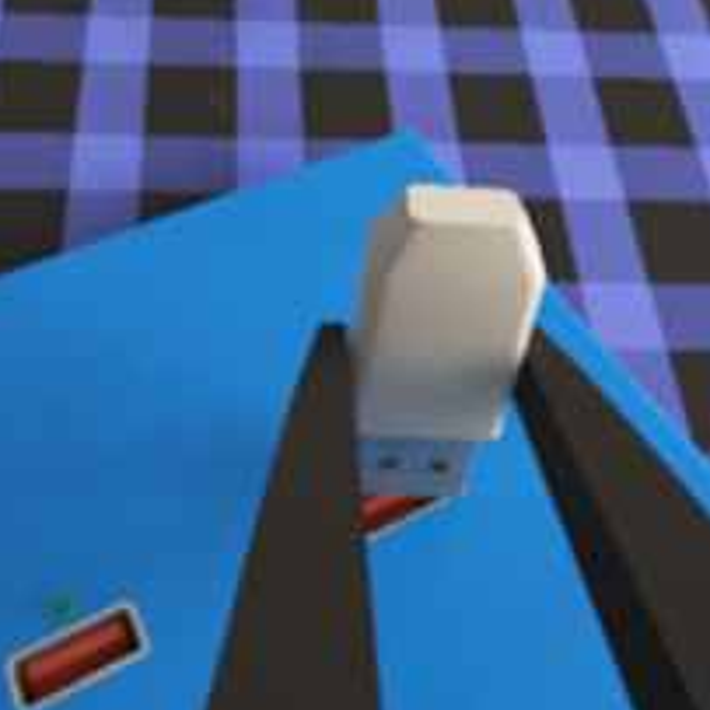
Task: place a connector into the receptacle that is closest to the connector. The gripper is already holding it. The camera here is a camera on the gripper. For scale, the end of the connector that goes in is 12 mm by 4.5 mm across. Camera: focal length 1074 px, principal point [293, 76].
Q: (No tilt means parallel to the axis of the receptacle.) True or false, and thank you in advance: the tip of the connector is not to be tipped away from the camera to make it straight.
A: False

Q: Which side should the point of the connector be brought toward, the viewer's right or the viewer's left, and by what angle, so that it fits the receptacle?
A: The viewer's right, 4°

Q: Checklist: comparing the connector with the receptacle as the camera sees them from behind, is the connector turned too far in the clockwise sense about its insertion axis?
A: Yes

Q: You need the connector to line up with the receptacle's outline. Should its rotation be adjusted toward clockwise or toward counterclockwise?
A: It should be adjusted toward counterclockwise.

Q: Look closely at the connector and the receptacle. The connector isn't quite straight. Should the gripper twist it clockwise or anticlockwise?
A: anticlockwise
